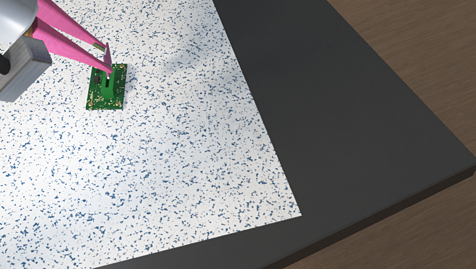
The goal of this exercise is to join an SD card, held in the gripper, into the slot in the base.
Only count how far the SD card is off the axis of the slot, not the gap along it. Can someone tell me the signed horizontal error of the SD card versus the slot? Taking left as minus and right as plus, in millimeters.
+3.8 mm

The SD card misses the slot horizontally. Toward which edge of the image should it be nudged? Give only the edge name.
left

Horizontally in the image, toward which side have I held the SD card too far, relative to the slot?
The right.

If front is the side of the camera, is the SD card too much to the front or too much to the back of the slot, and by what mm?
Too much to the front, 13.0 mm.

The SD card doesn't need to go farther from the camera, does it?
Yes, it does.

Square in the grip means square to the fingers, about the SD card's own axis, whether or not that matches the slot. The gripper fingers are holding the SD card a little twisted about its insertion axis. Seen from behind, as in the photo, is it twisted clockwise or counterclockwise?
Clockwise
